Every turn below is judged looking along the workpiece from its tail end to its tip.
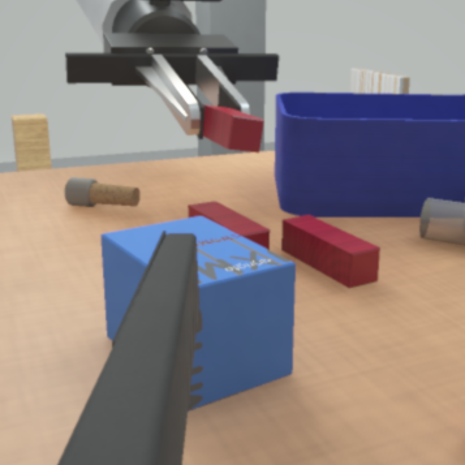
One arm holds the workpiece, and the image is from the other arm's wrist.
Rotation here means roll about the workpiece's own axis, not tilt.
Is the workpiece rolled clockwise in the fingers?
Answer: No

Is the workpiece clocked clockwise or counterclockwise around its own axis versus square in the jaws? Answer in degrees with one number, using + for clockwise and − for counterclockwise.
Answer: -9.2
